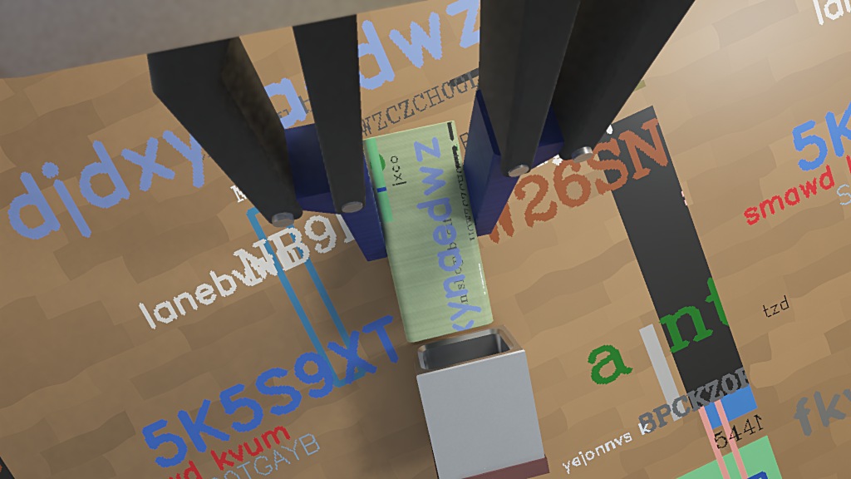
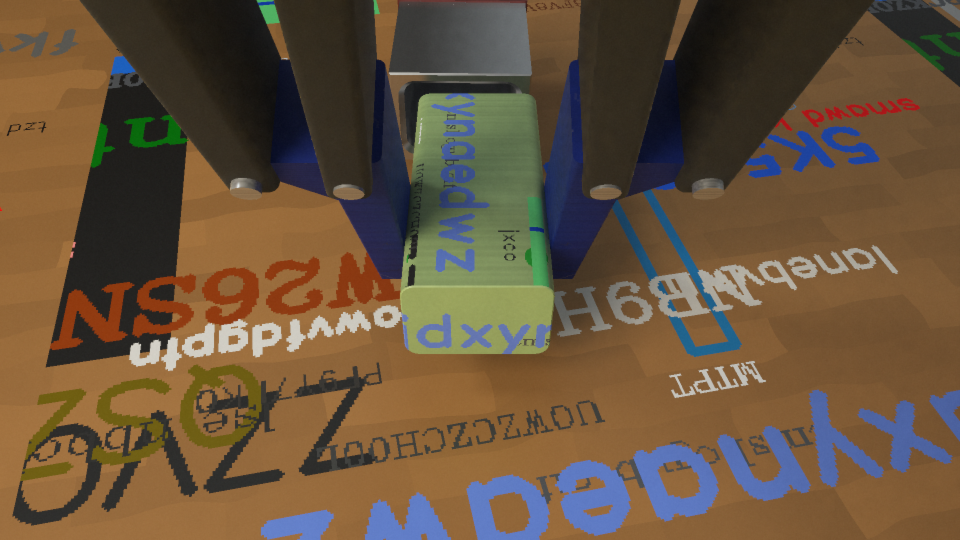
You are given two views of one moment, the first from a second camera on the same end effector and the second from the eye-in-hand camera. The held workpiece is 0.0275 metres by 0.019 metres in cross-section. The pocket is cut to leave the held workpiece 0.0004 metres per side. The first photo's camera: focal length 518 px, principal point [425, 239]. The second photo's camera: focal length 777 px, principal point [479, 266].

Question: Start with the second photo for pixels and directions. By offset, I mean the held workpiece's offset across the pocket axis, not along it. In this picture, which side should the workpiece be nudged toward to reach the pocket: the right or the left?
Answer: It should be nudged toward the left.
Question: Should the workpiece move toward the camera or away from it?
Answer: away
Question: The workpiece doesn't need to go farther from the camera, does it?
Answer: Yes, it does.
